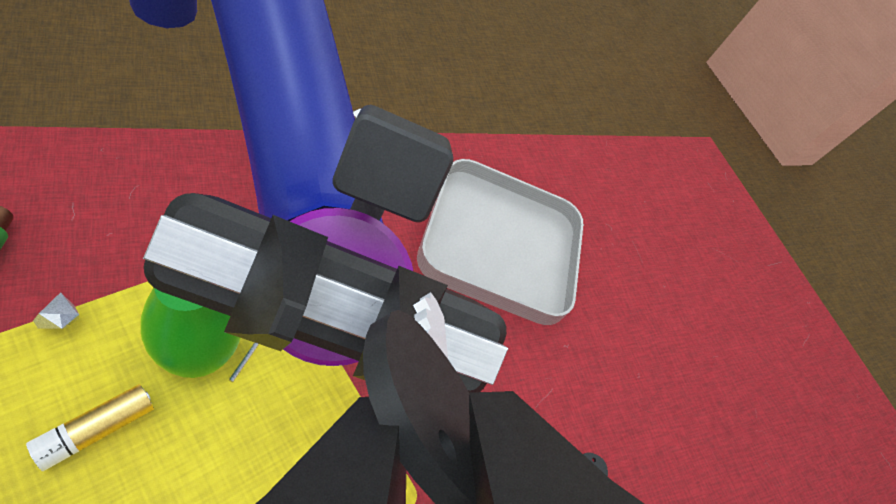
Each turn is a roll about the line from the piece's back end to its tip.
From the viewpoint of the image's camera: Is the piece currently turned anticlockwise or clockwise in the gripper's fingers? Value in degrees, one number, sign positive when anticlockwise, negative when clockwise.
31

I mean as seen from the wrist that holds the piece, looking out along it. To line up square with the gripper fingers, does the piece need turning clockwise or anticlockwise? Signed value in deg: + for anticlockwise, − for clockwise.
-31
